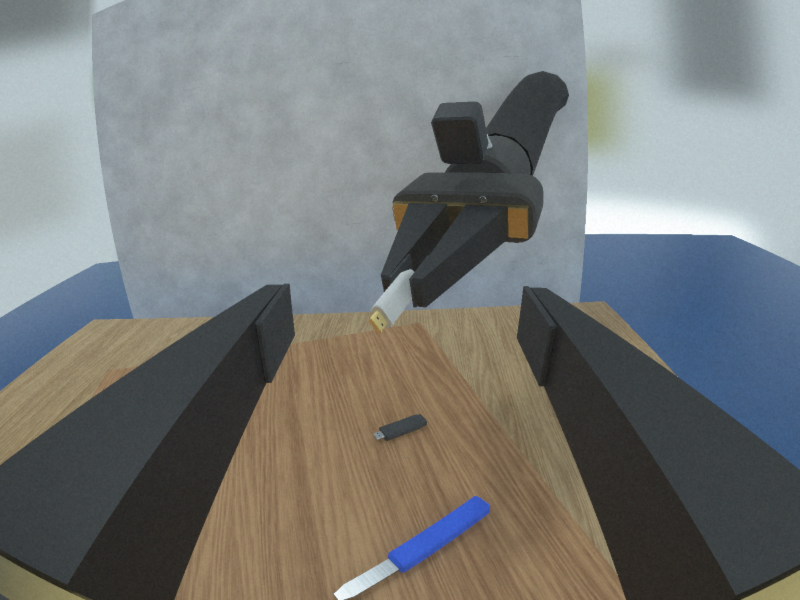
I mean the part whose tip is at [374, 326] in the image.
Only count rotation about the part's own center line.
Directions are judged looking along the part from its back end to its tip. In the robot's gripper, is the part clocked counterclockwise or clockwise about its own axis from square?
clockwise
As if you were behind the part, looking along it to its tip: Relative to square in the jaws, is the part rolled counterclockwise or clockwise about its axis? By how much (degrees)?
27° clockwise
